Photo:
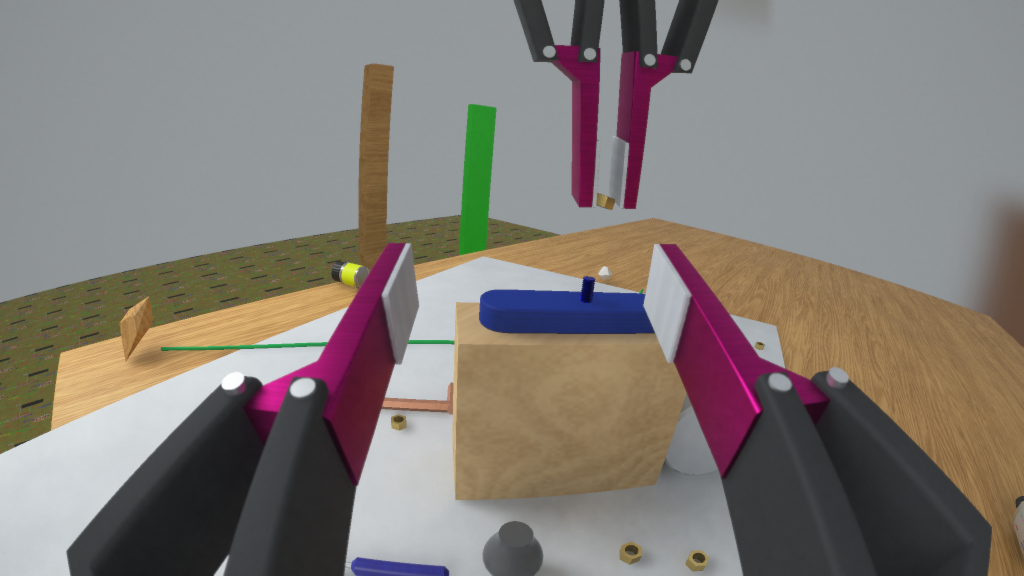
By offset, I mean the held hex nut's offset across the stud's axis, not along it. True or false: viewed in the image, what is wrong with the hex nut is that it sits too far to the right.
True
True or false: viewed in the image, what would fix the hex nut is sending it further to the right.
False
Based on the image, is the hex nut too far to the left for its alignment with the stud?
No
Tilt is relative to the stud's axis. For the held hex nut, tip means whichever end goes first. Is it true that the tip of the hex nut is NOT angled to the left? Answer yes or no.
no
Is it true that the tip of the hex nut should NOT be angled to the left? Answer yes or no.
yes
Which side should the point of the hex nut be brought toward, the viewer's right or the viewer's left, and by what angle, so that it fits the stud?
The viewer's right, 11.7°
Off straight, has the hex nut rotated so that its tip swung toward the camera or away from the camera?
Toward the camera
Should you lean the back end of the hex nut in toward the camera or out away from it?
toward
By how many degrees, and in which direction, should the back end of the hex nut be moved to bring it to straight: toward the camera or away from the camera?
4.2°, toward the camera
